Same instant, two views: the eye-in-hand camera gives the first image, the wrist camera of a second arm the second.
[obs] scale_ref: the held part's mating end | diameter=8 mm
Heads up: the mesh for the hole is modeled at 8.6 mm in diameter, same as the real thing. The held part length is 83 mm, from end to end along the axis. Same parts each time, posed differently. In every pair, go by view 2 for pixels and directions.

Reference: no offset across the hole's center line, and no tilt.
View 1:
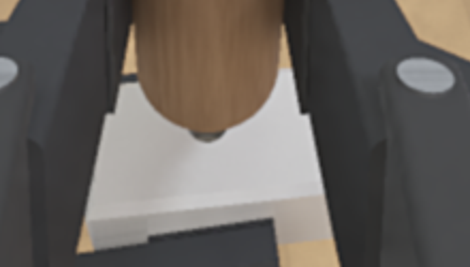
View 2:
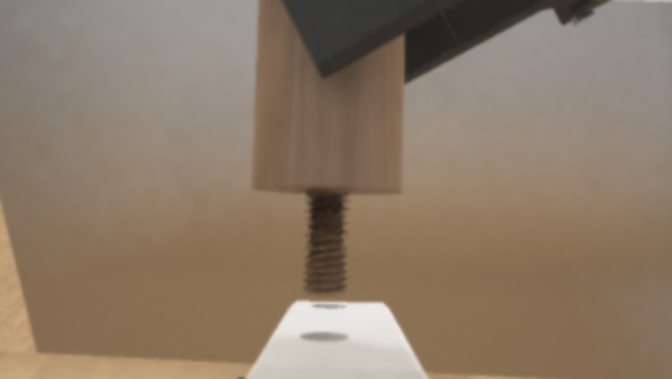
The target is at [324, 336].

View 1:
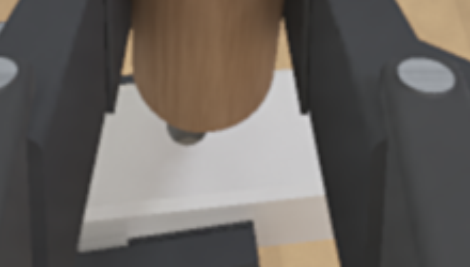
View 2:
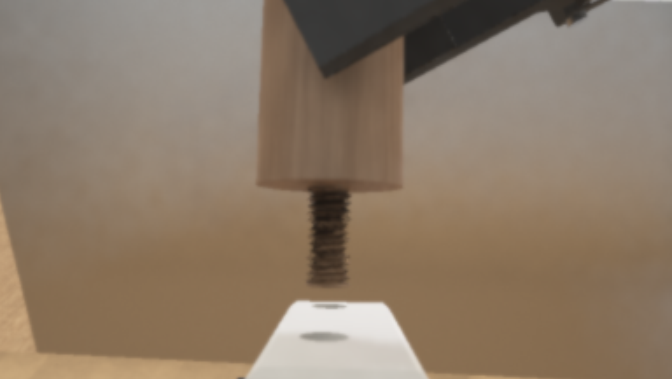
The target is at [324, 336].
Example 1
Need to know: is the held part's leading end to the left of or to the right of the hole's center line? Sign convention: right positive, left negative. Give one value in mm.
0.4
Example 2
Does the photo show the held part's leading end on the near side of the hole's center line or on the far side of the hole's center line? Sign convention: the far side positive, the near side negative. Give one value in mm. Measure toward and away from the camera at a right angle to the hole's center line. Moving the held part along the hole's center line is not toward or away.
2.7
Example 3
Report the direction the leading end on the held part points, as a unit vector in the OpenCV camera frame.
[-0.02, 1.00, 0.04]

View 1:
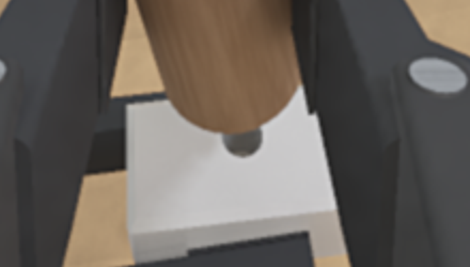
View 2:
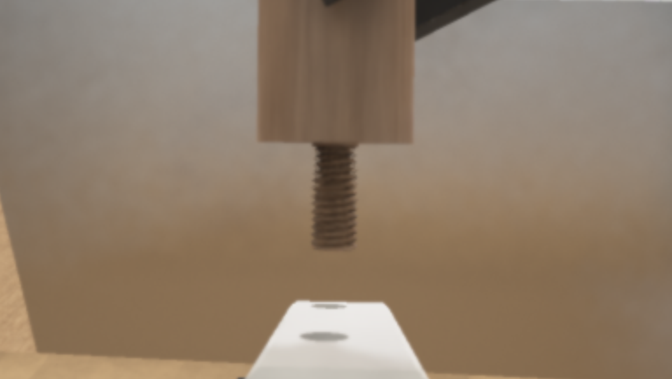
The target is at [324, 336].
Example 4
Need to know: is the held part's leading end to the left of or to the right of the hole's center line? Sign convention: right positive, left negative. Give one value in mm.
1.3
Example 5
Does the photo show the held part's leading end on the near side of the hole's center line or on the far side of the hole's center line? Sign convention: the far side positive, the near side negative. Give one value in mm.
-0.2
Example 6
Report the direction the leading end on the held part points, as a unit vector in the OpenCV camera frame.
[-0.01, 0.98, 0.20]

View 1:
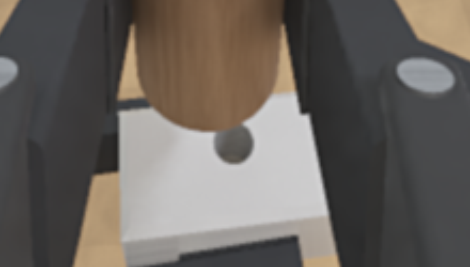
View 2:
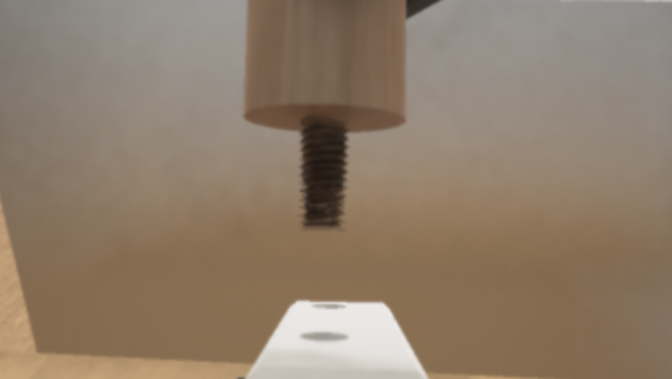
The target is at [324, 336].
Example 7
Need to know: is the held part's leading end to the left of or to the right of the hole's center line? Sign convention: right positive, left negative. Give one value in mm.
-0.7
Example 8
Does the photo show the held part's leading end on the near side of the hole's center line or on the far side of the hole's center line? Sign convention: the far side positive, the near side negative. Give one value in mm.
-5.5
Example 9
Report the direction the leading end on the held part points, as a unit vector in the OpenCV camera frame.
[-0.02, 1.00, 0.07]

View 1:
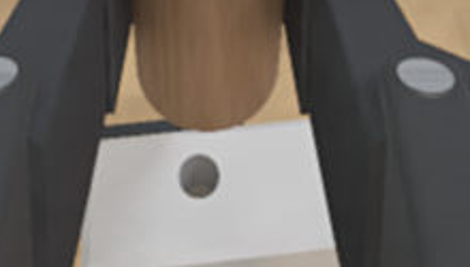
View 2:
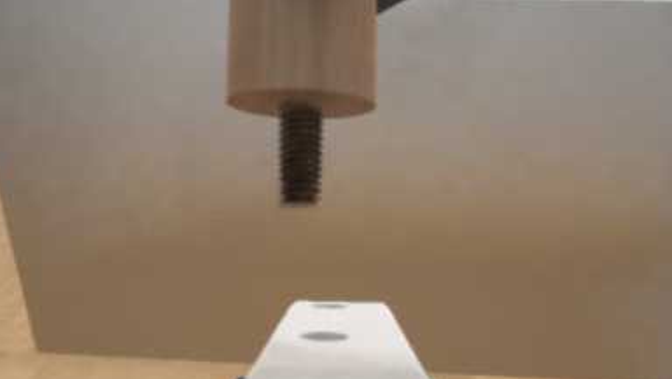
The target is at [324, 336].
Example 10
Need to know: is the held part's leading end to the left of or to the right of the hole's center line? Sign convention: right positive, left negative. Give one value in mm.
-4.6
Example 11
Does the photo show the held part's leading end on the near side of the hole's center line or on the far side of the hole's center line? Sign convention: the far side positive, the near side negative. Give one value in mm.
2.4
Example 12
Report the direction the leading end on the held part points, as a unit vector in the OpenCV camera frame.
[-0.02, 1.00, 0.07]

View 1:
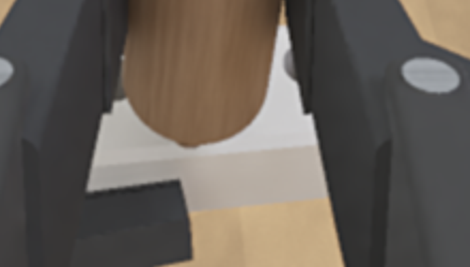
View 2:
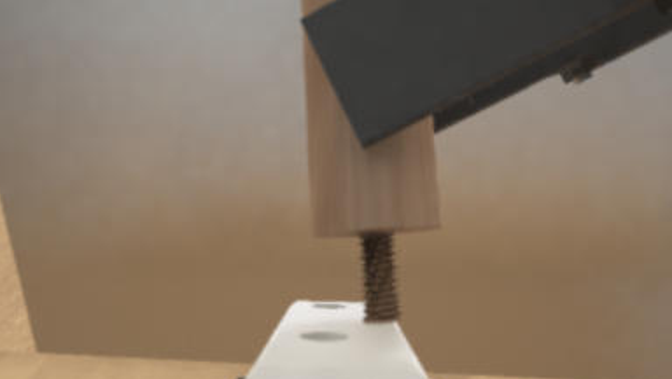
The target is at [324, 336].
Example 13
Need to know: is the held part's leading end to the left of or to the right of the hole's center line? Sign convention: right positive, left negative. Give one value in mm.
10.5
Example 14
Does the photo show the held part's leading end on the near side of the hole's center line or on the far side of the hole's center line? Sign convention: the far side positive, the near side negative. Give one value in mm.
13.8
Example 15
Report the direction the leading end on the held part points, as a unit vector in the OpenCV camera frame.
[0.07, 1.00, -0.01]
